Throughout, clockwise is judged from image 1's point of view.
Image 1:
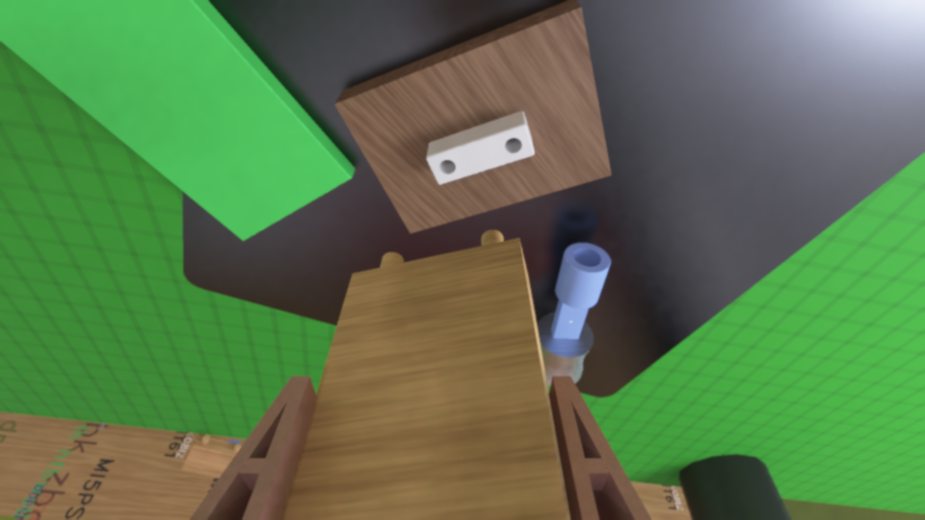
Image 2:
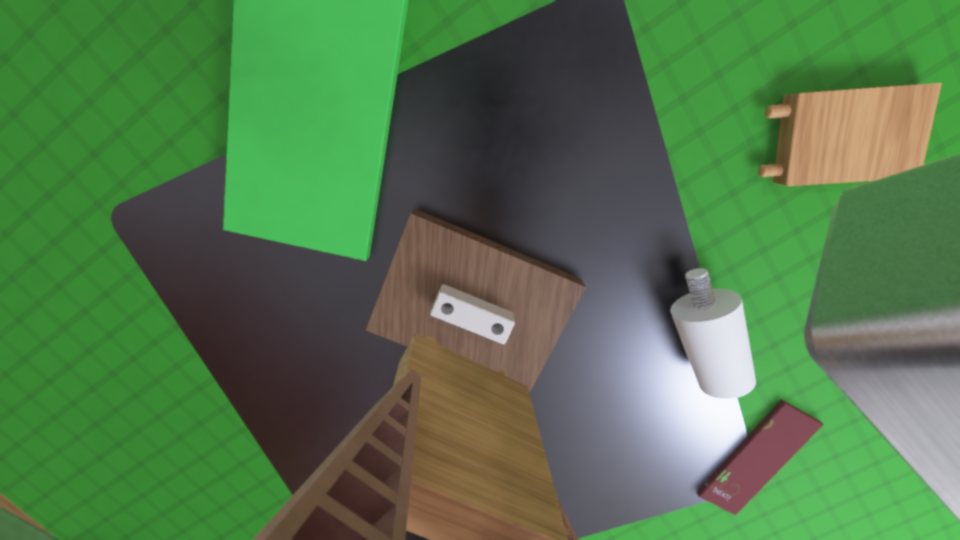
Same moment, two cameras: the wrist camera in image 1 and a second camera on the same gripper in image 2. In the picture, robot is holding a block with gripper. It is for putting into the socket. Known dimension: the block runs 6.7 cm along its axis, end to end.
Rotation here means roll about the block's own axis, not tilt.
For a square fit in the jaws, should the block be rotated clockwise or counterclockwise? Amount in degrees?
clockwise, 15.2°

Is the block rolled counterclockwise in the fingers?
yes

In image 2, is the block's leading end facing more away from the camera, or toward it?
away
